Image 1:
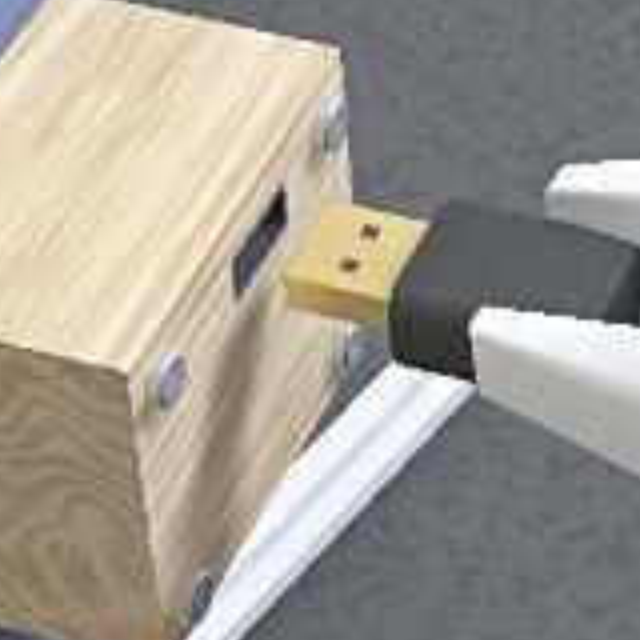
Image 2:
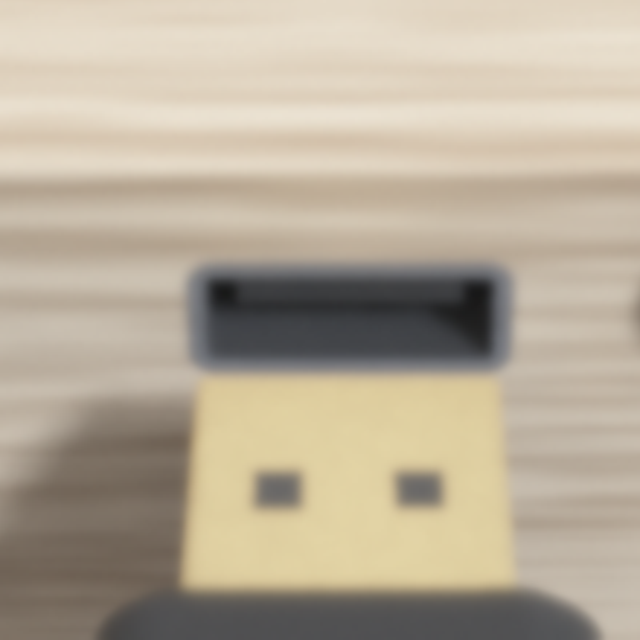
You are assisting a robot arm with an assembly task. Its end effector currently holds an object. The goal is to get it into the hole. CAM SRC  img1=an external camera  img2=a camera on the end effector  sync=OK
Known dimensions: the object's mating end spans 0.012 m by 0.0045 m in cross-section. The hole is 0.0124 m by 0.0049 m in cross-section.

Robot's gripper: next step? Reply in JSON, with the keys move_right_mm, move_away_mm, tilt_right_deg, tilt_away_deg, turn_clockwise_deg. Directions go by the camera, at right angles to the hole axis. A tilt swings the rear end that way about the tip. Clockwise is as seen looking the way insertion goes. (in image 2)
{"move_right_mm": 0.1, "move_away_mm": 0.1, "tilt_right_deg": 0, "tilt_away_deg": 0, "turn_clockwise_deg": 0}
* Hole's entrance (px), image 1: (259, 243)
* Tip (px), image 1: (308, 253)
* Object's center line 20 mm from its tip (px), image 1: (496, 297)
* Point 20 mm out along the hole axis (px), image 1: (446, 286)
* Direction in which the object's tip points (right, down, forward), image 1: [-0.94, -0.23, 0.24]
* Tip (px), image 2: (348, 413)
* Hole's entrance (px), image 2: (350, 318)
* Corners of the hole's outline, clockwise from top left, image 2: (203, 275), (497, 275), (494, 360), (206, 360)
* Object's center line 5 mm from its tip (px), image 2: (348, 516)
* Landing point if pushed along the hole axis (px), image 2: (348, 316)
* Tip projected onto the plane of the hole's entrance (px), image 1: (259, 242)
